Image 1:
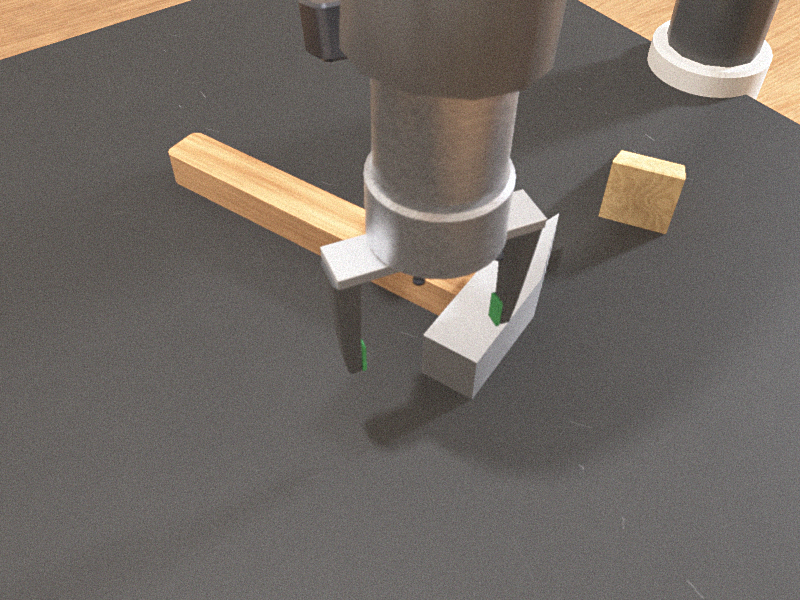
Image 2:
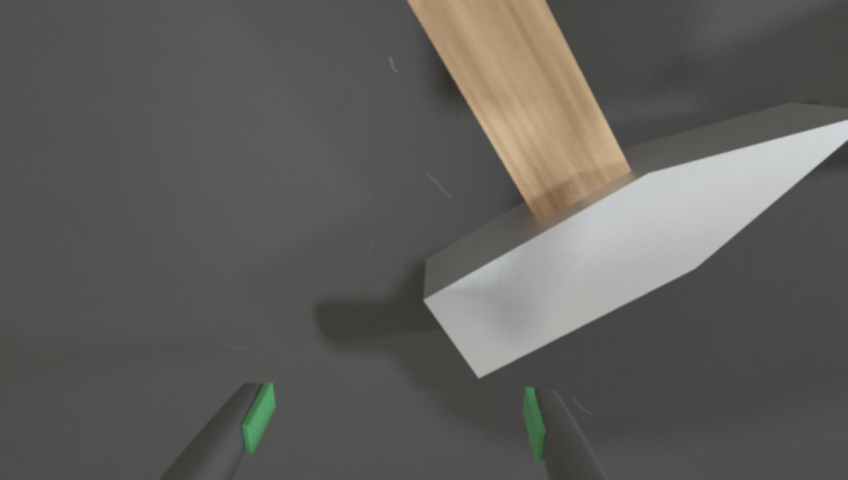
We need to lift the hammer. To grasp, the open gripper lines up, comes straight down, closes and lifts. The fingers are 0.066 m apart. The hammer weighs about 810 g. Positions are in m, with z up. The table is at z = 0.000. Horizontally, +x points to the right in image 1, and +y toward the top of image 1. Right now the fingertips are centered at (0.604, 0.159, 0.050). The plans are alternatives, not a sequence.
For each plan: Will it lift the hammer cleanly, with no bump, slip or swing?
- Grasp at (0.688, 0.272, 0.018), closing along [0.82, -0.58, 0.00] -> No
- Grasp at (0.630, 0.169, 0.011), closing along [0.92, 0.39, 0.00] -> No
